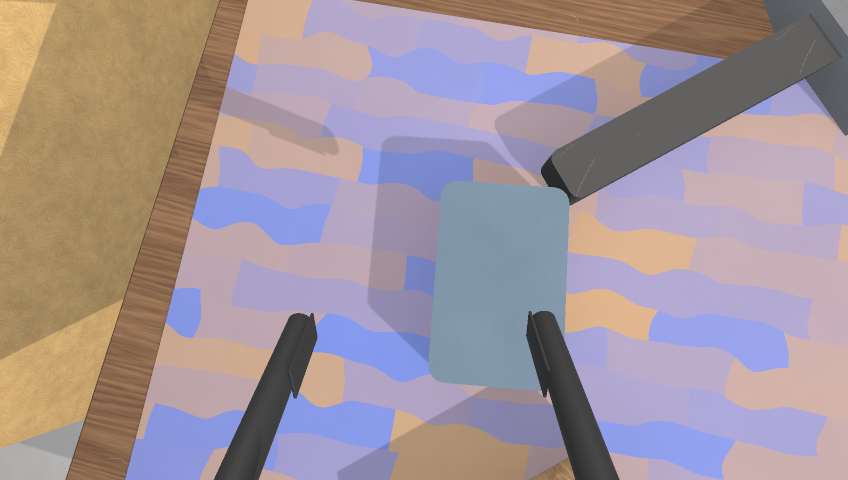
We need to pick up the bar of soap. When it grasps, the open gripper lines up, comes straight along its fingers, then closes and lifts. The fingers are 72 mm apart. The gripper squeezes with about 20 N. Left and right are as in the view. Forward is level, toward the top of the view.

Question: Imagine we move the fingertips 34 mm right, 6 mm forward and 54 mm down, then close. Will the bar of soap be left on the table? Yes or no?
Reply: No

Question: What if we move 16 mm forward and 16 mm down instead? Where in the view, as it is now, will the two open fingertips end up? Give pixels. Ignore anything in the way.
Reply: (328, 281) and (517, 279)
